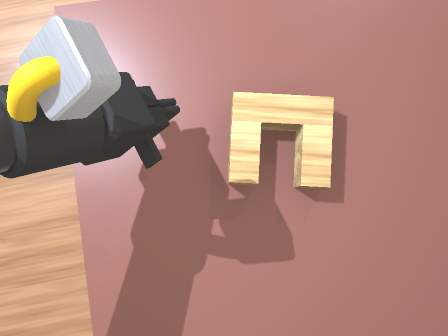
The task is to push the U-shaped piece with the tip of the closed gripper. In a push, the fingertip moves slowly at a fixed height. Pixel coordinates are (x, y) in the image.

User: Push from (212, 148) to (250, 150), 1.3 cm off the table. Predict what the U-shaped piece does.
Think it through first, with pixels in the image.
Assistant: In the image, it goes mostly right.
The center of mass is at (278, 136).
The push's line passes below the center of mass.
Pushing right, below the center of mass, turns it counterclockwise.
Answer: It slides, and turns counterclockwise by about 10° (seen from above).
